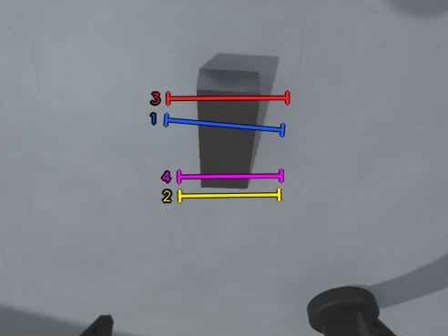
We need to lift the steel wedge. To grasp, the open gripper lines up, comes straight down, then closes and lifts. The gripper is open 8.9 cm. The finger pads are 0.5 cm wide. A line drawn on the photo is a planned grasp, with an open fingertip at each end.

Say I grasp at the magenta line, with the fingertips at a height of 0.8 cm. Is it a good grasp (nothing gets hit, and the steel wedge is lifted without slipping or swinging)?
No
